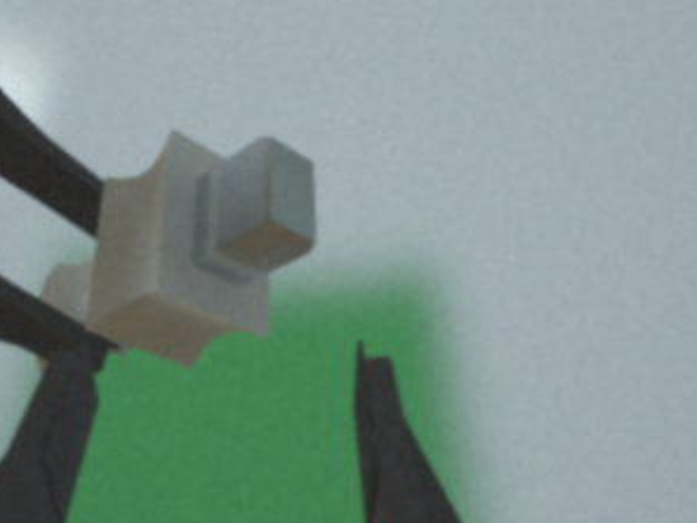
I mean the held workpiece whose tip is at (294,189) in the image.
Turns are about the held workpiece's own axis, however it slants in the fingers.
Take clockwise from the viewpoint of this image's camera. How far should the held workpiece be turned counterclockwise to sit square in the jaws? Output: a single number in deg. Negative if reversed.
-10
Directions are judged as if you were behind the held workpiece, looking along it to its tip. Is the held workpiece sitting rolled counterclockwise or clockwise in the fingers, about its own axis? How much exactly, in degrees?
10 degrees clockwise
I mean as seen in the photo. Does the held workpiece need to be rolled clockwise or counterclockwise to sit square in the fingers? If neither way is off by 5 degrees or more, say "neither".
Clockwise
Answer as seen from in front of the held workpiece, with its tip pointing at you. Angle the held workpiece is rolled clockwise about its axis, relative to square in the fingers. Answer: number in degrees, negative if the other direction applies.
-10
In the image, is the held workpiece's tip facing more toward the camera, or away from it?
Toward
